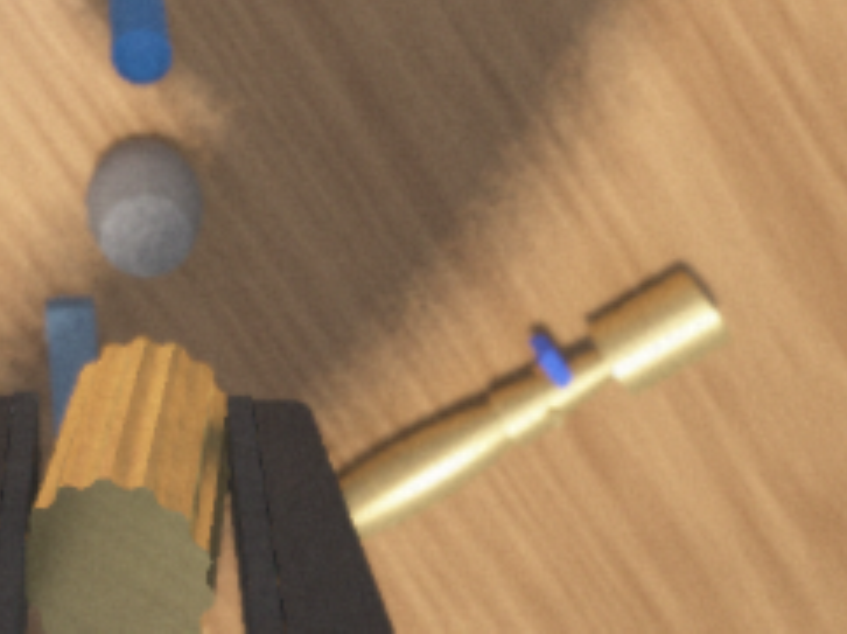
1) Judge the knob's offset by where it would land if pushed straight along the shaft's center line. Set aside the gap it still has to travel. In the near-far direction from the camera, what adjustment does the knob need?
Move it nearer the camera.

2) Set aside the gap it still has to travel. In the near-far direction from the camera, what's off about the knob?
It's too far from the camera.

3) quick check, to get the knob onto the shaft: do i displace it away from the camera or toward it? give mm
toward the camera, 8.0 mm

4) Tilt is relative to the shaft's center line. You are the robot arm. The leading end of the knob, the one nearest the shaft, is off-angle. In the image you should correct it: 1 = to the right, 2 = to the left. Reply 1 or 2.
2

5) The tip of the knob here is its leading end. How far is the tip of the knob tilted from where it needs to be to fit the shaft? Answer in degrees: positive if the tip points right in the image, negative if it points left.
+10°

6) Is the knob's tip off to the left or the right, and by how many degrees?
The right, 10°

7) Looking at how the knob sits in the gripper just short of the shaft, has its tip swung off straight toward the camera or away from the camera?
Its tip has swung 11° away from the camera.

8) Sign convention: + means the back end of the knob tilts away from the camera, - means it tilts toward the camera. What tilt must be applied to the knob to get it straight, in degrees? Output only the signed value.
+11

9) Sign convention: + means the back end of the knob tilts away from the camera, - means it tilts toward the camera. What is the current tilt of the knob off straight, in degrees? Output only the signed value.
-11

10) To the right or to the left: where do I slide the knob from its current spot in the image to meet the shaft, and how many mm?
To the right, 2.1 mm
